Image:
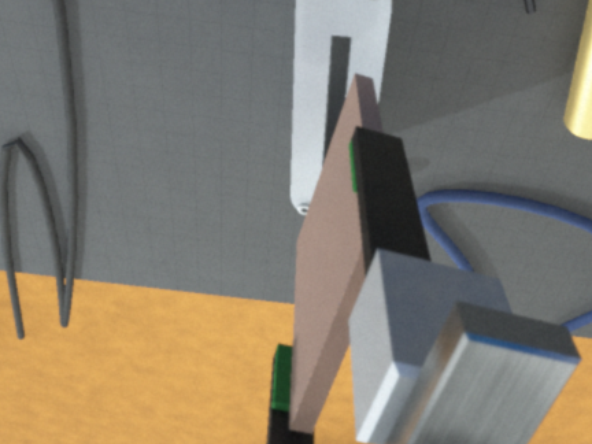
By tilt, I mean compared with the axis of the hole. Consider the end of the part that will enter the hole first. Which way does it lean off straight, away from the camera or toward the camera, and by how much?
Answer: Away from the camera, 17°
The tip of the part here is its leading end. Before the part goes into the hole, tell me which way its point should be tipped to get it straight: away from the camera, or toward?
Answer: Toward
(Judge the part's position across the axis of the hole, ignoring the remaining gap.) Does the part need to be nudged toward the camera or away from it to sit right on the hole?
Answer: Toward it
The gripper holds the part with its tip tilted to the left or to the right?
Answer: The tip is tilted to the left.
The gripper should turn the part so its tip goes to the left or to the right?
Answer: So the tip goes to the right.
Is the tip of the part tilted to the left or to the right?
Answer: The tip is tilted to the left.
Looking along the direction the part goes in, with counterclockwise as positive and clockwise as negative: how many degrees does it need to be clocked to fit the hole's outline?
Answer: 13°
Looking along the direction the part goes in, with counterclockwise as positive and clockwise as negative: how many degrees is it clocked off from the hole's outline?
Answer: -13°
